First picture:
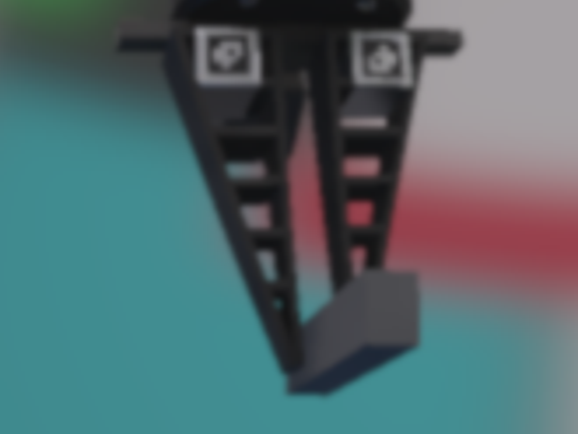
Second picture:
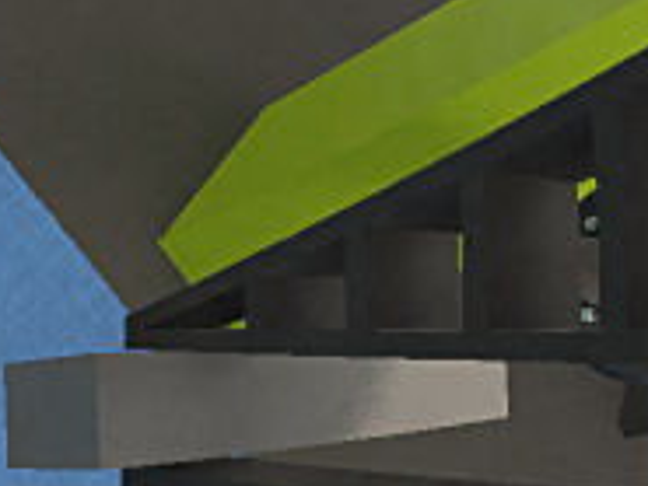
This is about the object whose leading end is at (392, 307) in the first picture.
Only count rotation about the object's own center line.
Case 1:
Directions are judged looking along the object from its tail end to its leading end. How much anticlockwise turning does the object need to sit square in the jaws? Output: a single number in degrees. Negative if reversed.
-6

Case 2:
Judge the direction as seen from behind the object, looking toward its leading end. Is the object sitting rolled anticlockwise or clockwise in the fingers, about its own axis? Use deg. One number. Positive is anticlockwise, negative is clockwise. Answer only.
6

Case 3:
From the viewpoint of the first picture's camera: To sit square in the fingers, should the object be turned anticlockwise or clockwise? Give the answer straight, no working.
Anticlockwise

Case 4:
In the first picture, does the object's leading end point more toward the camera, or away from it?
Toward
